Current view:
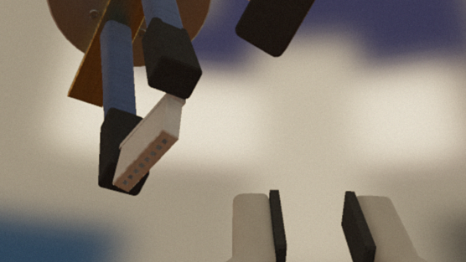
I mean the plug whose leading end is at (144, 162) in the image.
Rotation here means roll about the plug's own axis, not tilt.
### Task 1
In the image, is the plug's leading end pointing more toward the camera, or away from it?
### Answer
toward

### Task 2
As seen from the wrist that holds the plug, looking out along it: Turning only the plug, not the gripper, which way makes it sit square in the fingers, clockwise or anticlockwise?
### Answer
clockwise

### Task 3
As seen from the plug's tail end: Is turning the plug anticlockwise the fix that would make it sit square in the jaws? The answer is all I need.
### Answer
no
